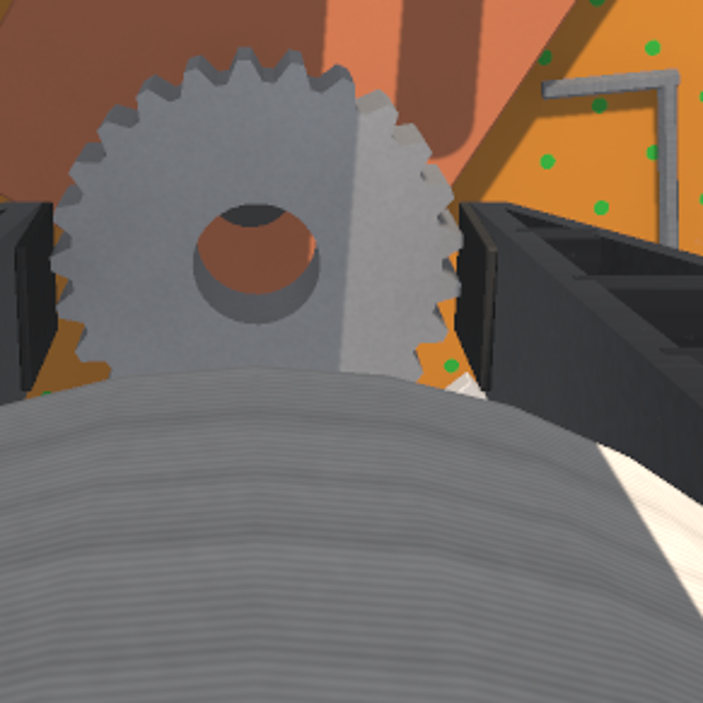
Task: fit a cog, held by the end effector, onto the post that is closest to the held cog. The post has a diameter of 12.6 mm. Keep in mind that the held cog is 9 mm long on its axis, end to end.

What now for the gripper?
Shift the cog 0.8 mm left and 3.2 mm to the near side. Then guide it straight on.
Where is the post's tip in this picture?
[250, 183]
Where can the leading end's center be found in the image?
[256, 238]
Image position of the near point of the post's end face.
[250, 138]
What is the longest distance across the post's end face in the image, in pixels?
92
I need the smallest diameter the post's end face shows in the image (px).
88
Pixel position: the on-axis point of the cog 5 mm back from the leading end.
[256, 251]
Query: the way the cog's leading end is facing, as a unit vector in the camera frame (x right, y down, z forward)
[0.00, -0.22, 0.98]
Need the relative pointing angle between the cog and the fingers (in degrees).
0
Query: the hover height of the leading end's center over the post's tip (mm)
13.6
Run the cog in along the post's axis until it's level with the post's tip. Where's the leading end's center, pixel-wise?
[256, 205]
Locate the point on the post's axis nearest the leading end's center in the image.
[250, 213]
